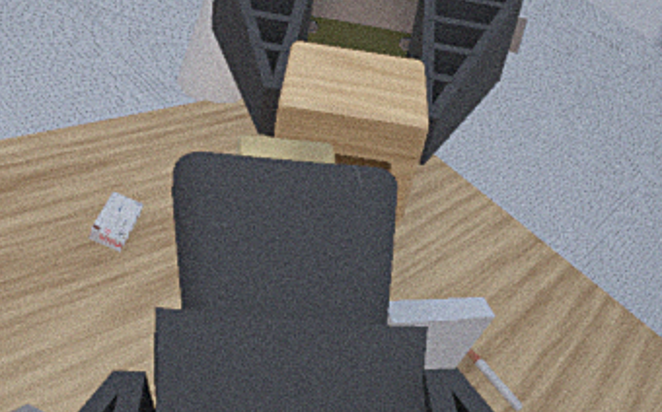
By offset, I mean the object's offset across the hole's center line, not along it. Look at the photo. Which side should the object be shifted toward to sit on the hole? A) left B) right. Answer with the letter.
B

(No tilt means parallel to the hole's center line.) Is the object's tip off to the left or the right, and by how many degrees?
The left, 7°

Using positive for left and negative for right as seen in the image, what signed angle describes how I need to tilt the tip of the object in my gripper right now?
-7°

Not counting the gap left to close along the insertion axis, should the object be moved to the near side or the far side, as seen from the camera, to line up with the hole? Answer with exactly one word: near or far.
far
